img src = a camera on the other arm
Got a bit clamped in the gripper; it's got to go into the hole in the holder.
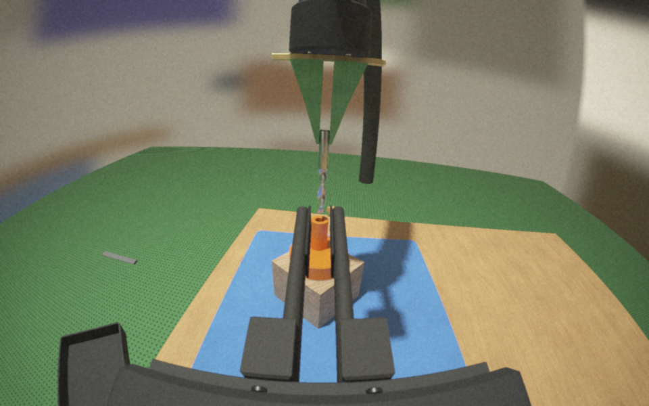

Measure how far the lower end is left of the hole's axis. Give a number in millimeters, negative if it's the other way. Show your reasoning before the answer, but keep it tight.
Lower end at (320, 212), hole at (319, 219)
Gap along the axis ≈ 8.9 mm
Pushed straight in, it lands at (320, 219)
Its miss has a component of 0.6 px right
Scale that way ≈ 0.88 px/mm
Offset = 0.6 / 0.88 = 0.7 mm
So: -0.7
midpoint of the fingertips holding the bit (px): (324, 143)
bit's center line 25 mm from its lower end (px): (321, 191)
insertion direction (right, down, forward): [-0.05, 0.91, 0.41]
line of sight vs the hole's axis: 62°
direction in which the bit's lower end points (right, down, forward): [-0.05, 0.91, 0.41]
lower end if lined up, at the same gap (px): (320, 212)
